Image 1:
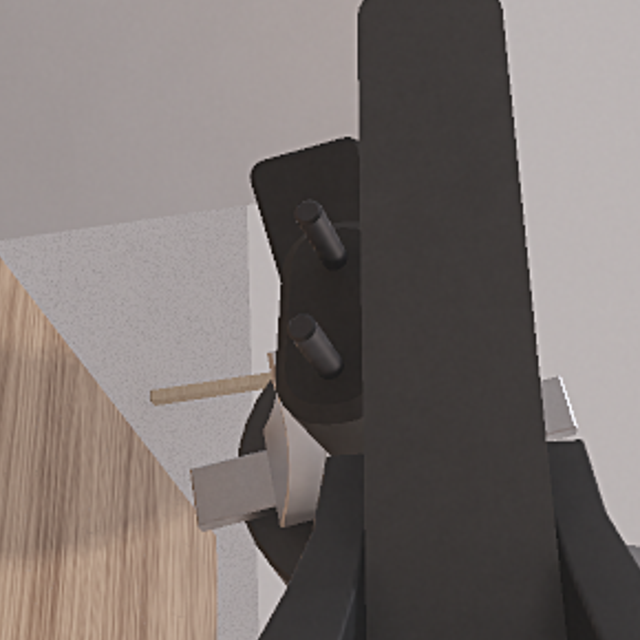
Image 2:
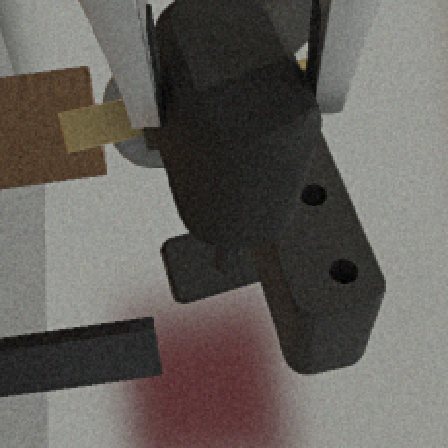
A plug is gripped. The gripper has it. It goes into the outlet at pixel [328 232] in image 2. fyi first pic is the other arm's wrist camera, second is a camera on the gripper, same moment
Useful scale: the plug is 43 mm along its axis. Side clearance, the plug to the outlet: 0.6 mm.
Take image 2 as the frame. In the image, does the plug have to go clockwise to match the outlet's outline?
Yes.
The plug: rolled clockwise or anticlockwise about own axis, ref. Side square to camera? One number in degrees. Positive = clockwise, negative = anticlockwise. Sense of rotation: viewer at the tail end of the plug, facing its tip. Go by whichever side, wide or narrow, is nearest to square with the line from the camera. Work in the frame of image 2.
-23
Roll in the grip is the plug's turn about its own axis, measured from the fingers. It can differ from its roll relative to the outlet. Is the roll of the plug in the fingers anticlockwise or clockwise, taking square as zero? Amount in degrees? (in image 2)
anticlockwise, 14 degrees
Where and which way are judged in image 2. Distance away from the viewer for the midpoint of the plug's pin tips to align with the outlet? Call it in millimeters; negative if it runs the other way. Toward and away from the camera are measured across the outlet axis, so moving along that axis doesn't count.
2
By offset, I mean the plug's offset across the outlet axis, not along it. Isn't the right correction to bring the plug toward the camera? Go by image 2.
No
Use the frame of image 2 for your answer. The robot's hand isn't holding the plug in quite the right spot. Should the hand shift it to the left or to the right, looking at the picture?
It should shift it to the right.
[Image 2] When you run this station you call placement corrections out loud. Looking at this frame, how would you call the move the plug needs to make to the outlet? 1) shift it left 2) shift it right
2
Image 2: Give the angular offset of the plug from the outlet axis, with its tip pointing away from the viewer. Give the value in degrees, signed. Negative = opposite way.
-1
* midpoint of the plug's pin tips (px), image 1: (304, 267)
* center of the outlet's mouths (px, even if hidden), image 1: (457, 213)
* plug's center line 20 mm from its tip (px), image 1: (338, 320)
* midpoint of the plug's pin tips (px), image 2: (210, 224)
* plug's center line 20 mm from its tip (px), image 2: (220, 160)
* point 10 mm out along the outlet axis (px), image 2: (333, 203)
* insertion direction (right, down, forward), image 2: [0.09, 0.52, 0.85]
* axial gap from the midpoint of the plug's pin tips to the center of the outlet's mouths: 5 mm
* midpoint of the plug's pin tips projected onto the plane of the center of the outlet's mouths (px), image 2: (211, 237)
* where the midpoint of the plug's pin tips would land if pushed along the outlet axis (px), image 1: (299, 251)
